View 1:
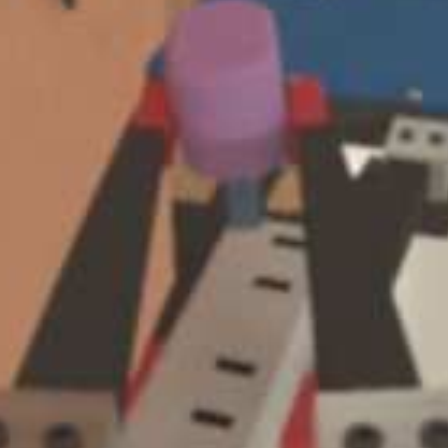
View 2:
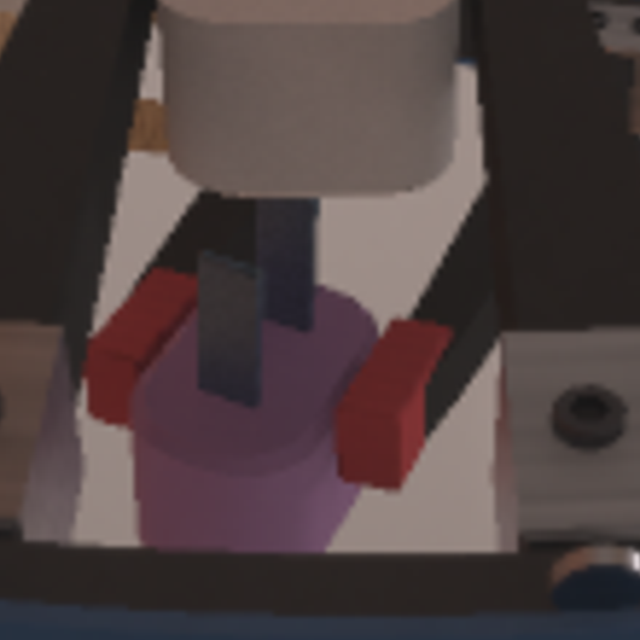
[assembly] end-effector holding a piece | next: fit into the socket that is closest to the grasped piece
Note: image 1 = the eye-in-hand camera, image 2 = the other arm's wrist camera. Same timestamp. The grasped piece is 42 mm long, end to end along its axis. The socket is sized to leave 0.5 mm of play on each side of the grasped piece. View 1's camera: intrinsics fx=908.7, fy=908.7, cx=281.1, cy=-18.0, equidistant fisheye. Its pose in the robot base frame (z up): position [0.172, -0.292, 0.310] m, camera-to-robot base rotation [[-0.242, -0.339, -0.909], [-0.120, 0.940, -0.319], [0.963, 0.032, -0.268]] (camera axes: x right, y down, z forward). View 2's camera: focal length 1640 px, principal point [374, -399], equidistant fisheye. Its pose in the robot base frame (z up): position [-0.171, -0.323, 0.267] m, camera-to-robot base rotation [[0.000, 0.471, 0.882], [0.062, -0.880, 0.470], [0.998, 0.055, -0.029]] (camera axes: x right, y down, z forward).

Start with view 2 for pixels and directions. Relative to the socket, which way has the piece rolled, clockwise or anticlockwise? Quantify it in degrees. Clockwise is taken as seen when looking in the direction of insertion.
anticlockwise, 22.5 degrees
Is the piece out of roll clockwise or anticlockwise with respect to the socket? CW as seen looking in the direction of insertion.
anticlockwise
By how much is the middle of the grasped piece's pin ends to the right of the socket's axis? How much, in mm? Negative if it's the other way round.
-8
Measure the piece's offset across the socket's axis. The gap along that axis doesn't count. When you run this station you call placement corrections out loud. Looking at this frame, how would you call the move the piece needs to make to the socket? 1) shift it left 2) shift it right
2
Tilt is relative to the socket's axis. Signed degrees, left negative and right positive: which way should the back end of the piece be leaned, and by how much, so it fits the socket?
+2.7°
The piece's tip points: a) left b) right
b
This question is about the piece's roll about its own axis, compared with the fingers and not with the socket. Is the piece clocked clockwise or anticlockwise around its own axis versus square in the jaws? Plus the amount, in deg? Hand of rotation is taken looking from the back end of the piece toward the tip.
anticlockwise, 3.6 degrees
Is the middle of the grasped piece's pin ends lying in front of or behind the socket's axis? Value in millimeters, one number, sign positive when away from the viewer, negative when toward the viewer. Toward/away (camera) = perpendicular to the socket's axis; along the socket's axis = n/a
-3
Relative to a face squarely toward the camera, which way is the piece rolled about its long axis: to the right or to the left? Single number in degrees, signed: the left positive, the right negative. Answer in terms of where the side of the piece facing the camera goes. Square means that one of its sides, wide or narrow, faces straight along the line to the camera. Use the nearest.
25.4
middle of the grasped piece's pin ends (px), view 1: [245, 209]
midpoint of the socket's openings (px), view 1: [281, 262]
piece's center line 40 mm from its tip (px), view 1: [221, 42]
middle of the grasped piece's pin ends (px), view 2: [259, 224]
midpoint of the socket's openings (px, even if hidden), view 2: [344, 118]
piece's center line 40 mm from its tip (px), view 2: [257, 490]
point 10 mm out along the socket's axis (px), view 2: [345, 198]
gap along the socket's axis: 11 mm
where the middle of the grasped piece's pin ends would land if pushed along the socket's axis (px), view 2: [255, 140]
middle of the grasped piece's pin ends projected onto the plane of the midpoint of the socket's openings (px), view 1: [249, 245]
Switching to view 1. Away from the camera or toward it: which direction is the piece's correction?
Toward the camera.
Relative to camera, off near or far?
Far
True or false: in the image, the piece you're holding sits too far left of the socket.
True
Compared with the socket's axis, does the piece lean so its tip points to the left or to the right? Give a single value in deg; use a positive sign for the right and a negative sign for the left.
2.0
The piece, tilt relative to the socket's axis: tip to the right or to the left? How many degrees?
right, 2.0 degrees
